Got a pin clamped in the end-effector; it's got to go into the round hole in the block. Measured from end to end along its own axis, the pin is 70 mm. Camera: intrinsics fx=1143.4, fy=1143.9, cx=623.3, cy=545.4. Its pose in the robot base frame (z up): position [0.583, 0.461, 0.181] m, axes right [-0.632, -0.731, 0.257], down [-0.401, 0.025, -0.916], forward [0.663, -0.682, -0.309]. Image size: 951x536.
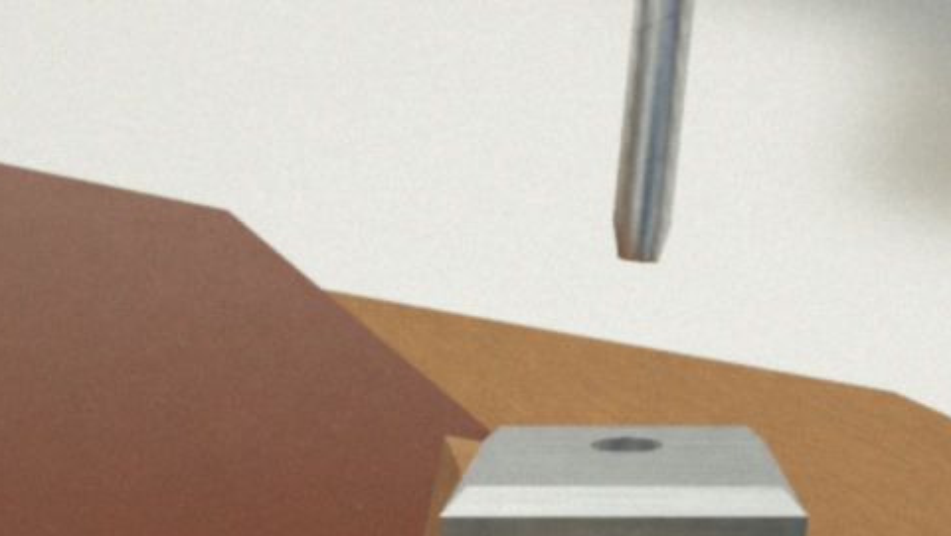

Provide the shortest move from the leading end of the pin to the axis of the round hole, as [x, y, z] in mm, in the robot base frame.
[-1.1, 2.4, -0.2]
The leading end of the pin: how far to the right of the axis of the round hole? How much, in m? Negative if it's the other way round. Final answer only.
0.0011
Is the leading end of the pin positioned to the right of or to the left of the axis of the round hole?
Right
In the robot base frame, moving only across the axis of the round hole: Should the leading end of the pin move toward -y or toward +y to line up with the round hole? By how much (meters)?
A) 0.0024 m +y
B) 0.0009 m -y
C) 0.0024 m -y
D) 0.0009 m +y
A
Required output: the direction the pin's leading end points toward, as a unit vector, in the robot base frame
[-0.24, 0.01, -0.97]
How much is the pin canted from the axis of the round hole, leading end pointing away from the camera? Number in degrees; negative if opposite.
-9
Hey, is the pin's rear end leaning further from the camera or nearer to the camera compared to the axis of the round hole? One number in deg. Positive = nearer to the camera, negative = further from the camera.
-9
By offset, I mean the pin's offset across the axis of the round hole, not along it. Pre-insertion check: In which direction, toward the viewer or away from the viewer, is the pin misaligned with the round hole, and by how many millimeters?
Away from the viewer, 2.4 mm
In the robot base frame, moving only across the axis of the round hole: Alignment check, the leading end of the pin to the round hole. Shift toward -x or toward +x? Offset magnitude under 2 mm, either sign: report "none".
none
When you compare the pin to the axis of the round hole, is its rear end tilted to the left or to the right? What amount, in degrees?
Right, 6°
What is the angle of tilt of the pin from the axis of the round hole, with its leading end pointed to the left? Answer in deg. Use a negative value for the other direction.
6
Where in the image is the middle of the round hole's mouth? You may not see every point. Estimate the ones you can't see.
[626, 444]
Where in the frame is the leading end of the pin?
[638, 260]
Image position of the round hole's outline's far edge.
[626, 437]
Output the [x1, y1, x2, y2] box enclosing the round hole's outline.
[590, 437, 662, 452]
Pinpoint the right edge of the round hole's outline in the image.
[662, 444]
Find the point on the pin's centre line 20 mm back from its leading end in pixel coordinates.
[659, 48]
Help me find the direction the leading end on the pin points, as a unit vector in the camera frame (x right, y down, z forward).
[-0.10, 0.99, 0.14]
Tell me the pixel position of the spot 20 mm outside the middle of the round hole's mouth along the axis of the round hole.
[626, 240]
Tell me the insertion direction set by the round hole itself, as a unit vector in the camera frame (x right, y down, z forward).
[0.00, 0.96, 0.29]
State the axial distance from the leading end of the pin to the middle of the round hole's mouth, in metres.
0.0180 m
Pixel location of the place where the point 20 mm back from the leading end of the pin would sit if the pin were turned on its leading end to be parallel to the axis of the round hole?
[638, 40]
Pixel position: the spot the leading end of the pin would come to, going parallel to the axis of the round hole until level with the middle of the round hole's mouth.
[637, 439]
